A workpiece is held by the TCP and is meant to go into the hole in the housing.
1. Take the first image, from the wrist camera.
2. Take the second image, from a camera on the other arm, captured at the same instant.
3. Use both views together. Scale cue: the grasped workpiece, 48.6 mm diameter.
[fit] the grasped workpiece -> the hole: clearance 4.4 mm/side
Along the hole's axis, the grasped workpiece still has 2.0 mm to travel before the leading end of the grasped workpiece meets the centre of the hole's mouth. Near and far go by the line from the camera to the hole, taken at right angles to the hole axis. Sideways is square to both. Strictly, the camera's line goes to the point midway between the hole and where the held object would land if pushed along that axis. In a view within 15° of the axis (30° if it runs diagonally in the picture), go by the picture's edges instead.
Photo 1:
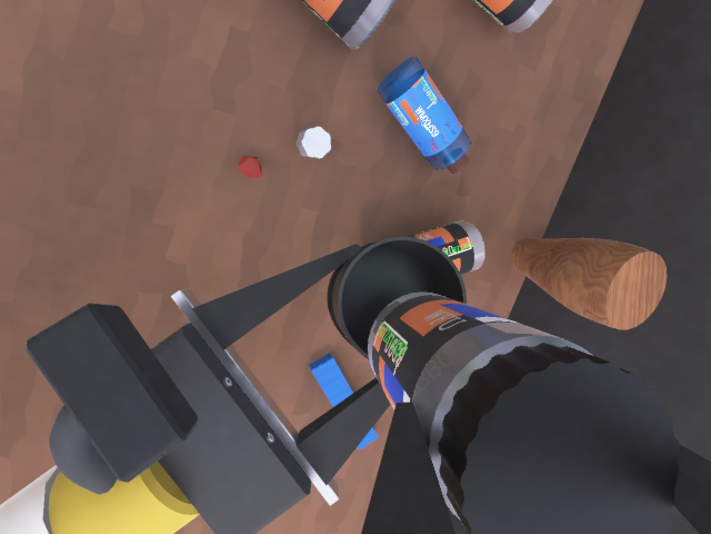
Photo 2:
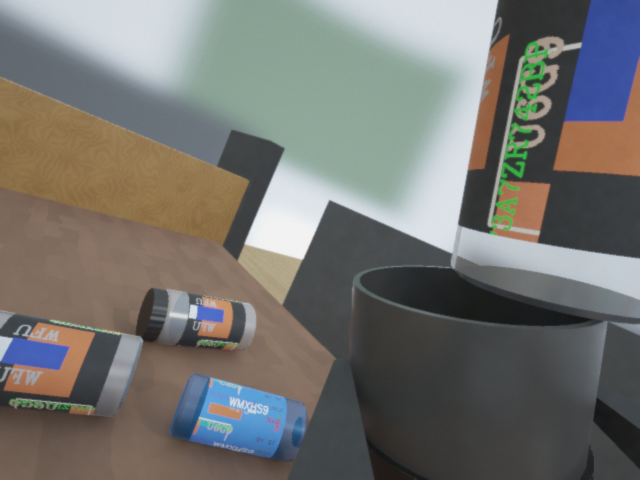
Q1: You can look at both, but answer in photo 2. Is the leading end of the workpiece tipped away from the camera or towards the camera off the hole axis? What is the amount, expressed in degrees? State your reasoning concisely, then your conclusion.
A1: If it were straight, the workpiece would be seen about 79° from end-on
It's seen about 79° from end-on
Its rear end leans 79 - 79 = 0°
Answer: 0°
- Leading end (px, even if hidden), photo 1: (419, 344)
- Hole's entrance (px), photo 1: (403, 302)
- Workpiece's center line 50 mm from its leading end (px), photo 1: (466, 384)
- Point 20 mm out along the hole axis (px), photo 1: (416, 305)
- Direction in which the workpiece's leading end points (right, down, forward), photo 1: [-0.13, -0.05, 0.99]
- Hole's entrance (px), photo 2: (464, 287)
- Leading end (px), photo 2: (548, 288)
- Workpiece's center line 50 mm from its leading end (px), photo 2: (596, 83)
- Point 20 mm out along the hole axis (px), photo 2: (471, 214)
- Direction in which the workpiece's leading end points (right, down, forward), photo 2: [-0.11, 0.98, 0.17]
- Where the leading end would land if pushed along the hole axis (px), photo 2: (547, 295)
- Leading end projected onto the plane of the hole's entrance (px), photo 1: (418, 344)
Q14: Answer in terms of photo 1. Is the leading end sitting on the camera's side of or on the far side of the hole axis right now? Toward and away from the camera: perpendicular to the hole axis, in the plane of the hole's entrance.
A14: Far side
